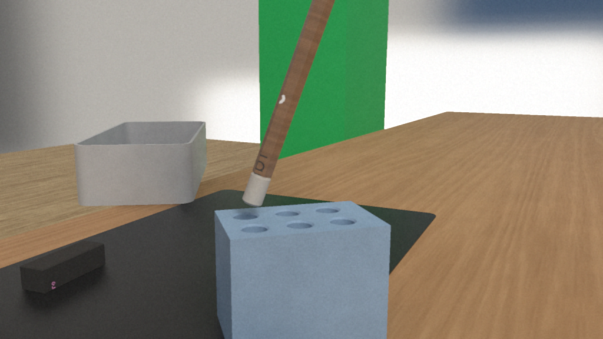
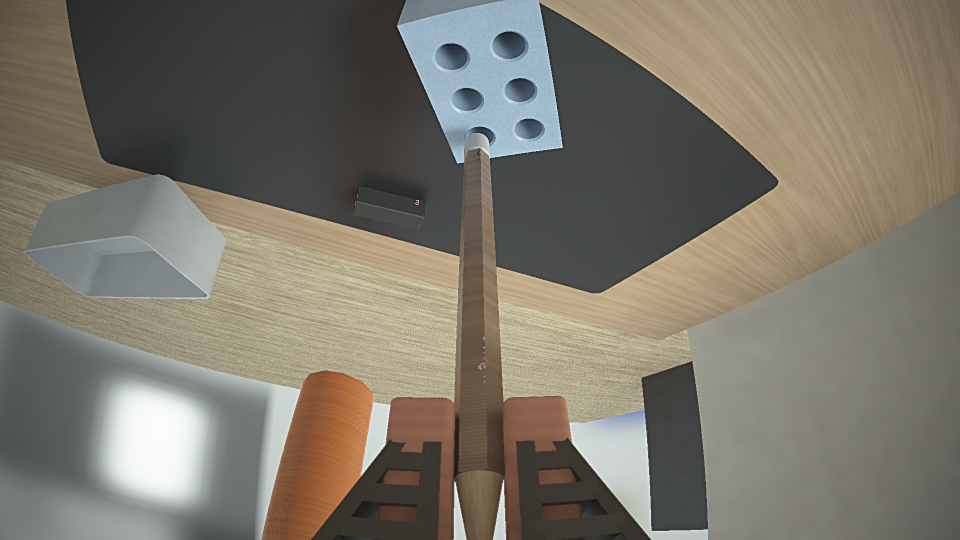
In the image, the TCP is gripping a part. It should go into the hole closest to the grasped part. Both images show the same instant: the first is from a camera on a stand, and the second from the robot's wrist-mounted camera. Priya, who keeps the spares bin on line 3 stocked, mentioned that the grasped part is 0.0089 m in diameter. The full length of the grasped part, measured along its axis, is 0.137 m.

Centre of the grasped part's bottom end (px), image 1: (251, 203)
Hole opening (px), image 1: (245, 215)
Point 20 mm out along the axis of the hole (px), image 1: (244, 170)
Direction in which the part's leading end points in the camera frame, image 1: [-0.34, 0.92, 0.18]
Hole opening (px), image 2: (479, 138)
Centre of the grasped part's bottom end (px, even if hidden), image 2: (476, 142)
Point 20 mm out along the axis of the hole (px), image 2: (479, 177)
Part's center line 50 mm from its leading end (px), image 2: (477, 219)
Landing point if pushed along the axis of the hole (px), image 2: (476, 133)
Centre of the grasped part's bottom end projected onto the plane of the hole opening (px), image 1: (251, 215)

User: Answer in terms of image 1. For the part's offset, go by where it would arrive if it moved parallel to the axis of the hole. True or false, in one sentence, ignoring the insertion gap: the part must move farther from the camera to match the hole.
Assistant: False, it must not move farther from the camera.

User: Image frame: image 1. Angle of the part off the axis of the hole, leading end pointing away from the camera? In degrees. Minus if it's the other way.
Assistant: +2

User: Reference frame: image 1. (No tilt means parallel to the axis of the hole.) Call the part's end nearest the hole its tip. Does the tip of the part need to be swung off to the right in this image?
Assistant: Yes.

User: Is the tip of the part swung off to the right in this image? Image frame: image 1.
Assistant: No.

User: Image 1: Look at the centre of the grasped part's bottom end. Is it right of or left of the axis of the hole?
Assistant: Right

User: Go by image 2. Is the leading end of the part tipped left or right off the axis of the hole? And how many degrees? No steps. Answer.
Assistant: Left, 1°

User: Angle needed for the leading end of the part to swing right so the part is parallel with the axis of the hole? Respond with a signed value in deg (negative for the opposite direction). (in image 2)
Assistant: +1

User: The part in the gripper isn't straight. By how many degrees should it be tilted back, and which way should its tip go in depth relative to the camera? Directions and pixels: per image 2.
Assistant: 20°, tip toward the camera

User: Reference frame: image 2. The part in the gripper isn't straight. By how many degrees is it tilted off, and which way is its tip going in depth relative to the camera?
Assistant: 20°, tip away from the camera
